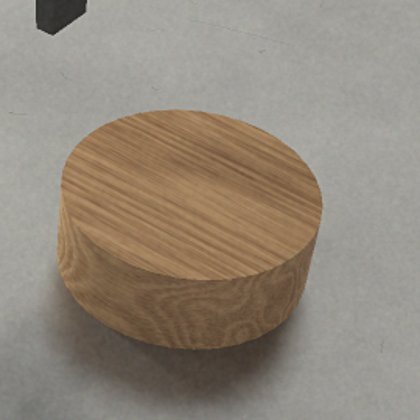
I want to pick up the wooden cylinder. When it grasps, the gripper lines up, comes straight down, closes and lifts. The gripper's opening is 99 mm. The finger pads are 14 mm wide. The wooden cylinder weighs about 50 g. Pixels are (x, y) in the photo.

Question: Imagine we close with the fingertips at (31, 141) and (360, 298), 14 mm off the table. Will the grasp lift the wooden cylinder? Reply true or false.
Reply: true
